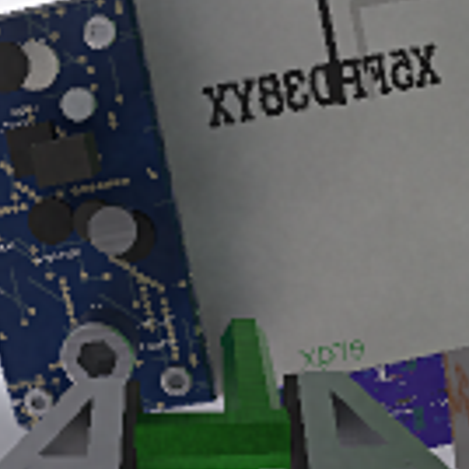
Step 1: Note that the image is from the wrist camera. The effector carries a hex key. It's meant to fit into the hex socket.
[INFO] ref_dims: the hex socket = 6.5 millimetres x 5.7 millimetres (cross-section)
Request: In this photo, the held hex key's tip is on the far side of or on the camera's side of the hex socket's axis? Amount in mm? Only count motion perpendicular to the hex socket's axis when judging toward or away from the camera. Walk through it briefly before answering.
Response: Tip at (243, 335), hex socket at (97, 359)
Gap along the axis ≈ 8.8 mm
Pushed straight in, it lands at (242, 316)
Its miss has a component of 75.2 px towards the camera
Scale that way ≈ 6.37 px/mm
Offset = 75.2 / 6.37 = 11.8 mm
Final answer: Camera's side, 11.8 mm

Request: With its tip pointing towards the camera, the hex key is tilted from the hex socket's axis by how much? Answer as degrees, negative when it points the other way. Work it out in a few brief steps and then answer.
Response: If it were straight, the hex key would be seen about 19° from end-on
It's seen about 18° from end-on
Its rear end leans 19 - 18 = 1° towards the camera, so its tip points away from the camera
Final answer: -1

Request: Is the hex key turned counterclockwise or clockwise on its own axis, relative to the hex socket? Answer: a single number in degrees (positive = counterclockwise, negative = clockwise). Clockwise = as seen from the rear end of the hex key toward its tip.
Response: -10
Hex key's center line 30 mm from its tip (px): (255, 429)
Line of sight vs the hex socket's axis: 23°
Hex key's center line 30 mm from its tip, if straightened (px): (247, 433)
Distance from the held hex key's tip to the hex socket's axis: 22.8 mm
